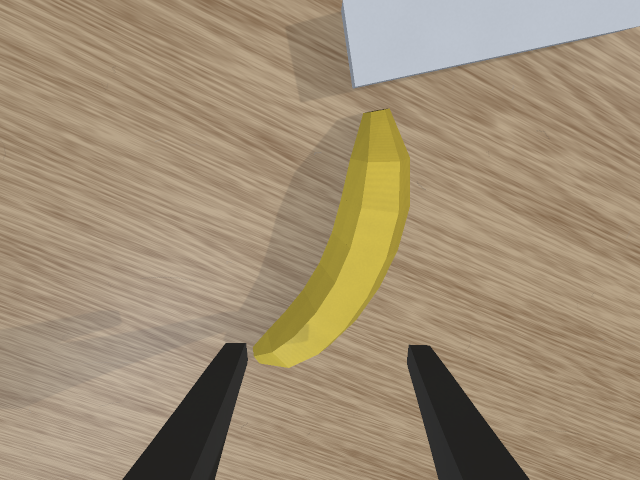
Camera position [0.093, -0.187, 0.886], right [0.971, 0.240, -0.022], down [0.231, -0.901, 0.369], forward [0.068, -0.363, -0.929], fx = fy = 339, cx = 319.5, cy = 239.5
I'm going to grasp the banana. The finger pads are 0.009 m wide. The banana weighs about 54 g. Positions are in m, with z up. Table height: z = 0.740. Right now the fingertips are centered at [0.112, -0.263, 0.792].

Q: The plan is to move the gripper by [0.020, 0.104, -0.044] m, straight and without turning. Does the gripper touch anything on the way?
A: Yes

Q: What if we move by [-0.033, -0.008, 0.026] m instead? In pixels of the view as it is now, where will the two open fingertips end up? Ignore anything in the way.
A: [104, 412] and [304, 416]

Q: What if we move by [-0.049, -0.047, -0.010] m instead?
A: [116, 400] and [249, 402]
